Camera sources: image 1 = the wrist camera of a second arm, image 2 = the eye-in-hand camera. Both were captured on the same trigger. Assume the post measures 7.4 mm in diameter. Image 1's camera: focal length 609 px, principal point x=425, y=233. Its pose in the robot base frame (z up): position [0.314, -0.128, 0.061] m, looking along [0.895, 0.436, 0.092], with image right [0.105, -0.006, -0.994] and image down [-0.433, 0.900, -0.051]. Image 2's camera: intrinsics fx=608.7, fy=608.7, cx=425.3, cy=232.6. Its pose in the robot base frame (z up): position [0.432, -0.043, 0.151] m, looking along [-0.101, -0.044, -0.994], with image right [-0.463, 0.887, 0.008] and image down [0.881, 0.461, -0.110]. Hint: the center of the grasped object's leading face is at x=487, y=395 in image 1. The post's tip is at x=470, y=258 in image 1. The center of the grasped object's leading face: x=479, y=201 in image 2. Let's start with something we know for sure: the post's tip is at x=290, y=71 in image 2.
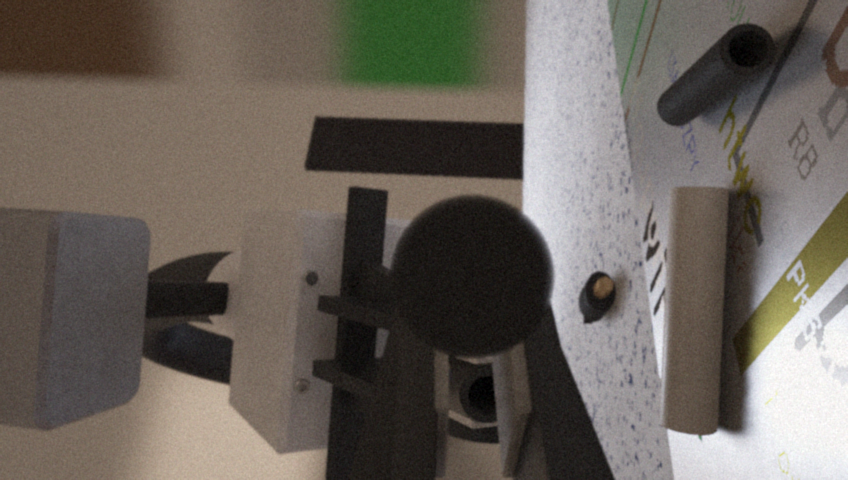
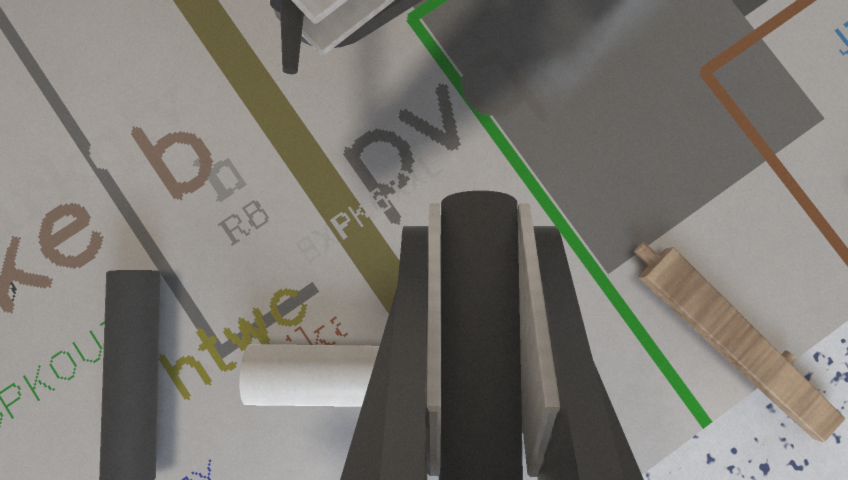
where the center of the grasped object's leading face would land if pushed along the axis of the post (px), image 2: x=478, y=85
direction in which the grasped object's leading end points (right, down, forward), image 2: [0.01, -0.97, 0.22]
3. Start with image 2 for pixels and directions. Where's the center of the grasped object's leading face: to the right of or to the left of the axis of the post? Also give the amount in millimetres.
right, 28.8 mm
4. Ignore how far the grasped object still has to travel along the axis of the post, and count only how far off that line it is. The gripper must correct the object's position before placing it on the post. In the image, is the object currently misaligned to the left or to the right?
To the right
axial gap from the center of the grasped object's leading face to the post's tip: 18.5 mm
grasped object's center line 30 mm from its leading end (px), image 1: x=472, y=365
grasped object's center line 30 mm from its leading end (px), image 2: x=480, y=403
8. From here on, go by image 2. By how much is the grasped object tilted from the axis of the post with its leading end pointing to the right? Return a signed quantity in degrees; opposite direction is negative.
1
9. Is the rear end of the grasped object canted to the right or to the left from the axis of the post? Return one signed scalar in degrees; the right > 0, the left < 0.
-1
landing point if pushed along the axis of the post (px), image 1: x=490, y=420
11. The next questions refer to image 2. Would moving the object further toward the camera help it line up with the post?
Yes
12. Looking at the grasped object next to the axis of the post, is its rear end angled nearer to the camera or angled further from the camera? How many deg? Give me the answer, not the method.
nearer, 5°
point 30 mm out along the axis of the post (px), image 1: x=469, y=256
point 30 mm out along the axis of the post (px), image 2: x=283, y=273
